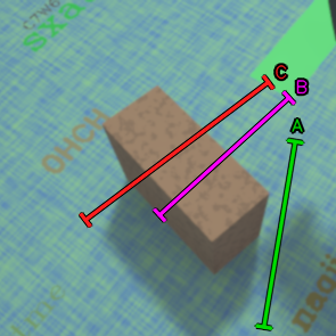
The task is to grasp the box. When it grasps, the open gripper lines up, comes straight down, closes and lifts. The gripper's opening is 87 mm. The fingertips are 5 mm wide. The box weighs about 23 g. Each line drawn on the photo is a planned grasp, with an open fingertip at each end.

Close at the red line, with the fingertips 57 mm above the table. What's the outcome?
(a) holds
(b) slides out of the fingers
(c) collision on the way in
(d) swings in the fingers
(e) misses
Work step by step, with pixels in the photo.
Open fingertips: (85, 219) and (268, 82)
Way in: clear.
Between the pads: nothing. They close 9 mm short of it.
Answer: e
